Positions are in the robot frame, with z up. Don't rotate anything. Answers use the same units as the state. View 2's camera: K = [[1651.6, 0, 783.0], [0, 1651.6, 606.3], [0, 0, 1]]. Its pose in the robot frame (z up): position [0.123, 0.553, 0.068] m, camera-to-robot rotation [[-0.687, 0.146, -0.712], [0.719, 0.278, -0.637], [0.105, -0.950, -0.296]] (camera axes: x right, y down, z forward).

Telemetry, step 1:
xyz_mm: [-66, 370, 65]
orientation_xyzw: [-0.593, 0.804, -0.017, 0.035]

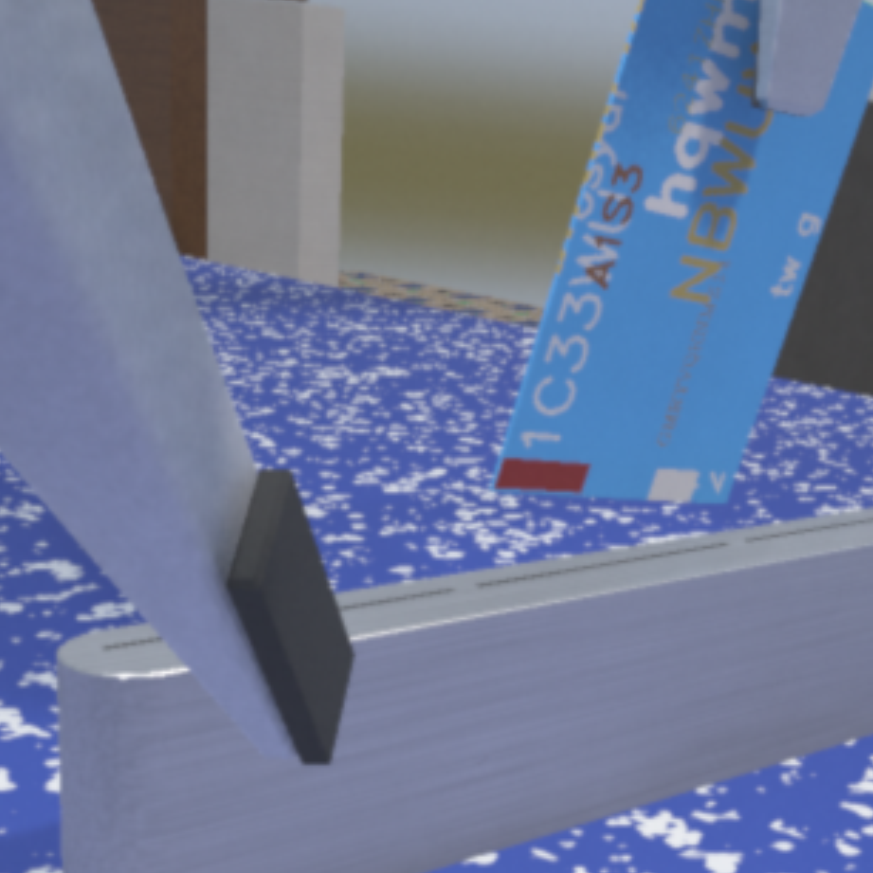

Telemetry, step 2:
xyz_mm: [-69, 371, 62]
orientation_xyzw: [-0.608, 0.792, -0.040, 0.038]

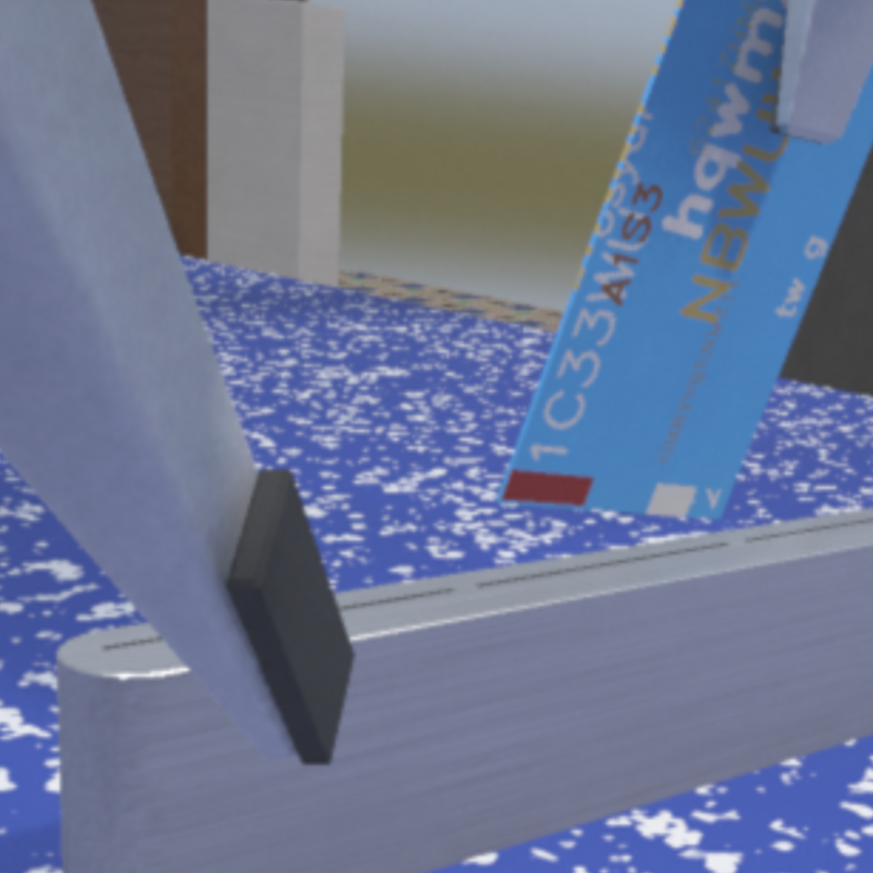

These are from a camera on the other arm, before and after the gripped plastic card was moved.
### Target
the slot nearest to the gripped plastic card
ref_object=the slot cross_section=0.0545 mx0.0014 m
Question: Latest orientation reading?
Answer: [-0.608, 0.792, -0.040, 0.038]

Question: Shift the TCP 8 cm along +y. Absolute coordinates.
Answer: [-69, 451, 62]
